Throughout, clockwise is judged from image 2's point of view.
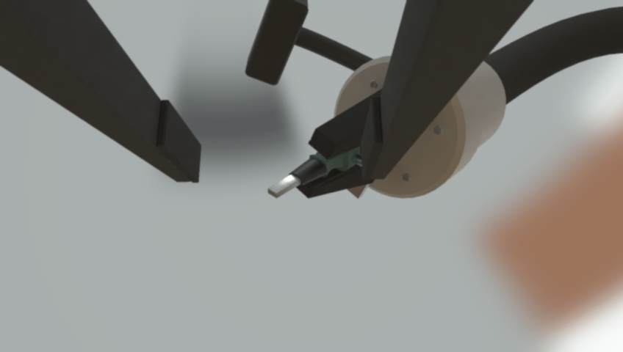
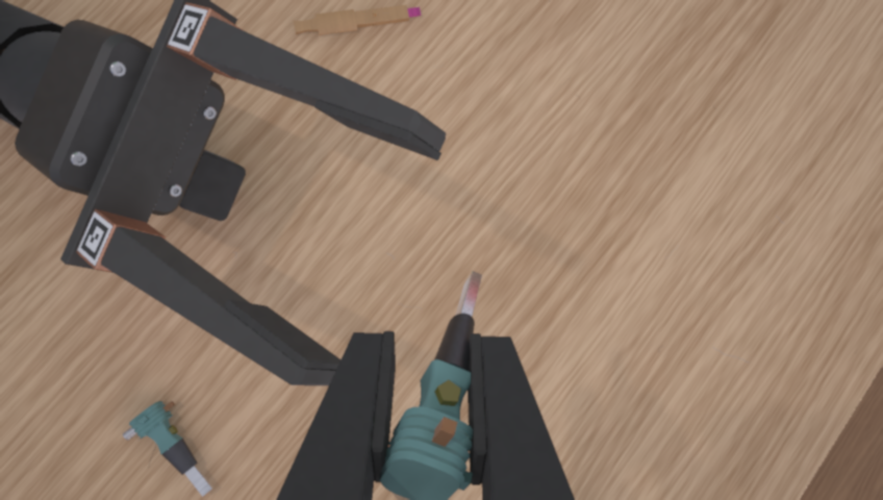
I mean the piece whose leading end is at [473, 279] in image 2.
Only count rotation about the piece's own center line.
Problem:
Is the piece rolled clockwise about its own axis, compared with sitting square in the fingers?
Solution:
yes
